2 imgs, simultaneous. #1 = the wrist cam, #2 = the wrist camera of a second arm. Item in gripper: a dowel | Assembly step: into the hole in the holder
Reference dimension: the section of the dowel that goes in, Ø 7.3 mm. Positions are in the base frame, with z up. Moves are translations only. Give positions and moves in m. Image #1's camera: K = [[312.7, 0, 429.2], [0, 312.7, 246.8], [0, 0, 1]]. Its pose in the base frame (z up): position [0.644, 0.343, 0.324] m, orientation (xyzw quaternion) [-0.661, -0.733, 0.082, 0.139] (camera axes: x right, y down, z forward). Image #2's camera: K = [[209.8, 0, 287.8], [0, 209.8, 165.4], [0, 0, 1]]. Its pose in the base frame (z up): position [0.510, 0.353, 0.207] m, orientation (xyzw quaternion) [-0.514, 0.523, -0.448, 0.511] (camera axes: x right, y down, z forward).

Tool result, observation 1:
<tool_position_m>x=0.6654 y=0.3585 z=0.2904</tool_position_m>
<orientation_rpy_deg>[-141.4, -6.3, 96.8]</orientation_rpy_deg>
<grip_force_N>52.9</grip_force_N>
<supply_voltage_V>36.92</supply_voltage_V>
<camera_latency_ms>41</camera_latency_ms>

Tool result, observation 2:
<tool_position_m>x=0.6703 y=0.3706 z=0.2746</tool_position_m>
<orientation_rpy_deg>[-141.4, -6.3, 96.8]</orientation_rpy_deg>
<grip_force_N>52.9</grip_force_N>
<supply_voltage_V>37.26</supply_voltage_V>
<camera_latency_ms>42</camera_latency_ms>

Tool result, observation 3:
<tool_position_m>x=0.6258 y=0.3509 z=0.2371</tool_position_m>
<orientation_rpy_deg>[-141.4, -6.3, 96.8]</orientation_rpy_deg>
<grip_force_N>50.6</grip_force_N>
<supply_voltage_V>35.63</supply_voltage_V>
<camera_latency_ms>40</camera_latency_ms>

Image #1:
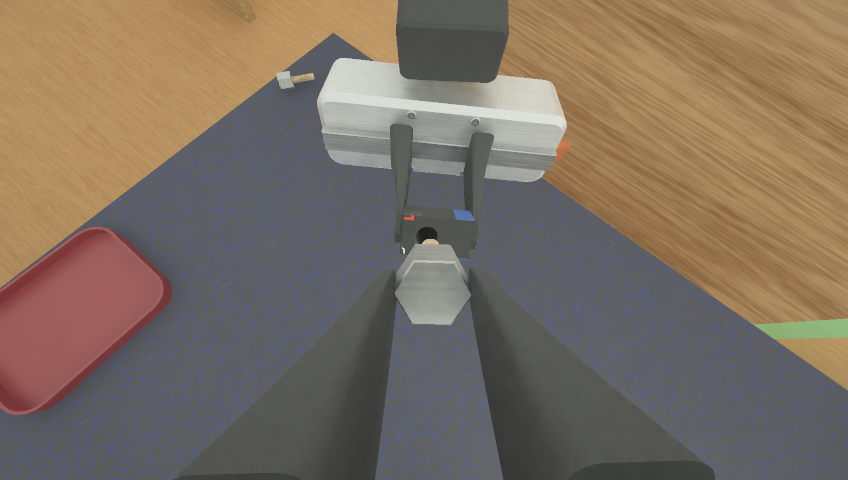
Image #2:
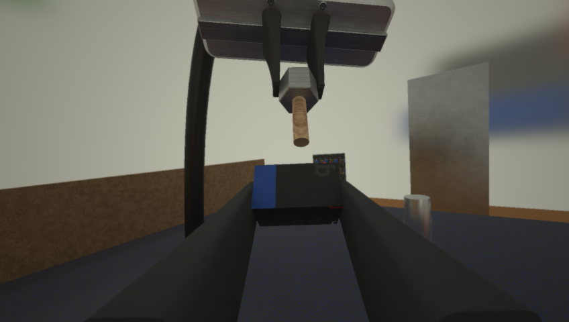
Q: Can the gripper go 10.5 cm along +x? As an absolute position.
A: x=0.7308 y=0.3509 z=0.2371
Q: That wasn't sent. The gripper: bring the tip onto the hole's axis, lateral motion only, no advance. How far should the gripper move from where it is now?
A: x=0.0012 y=-0.0011 z=-0.0010
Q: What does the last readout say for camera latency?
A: 40 ms
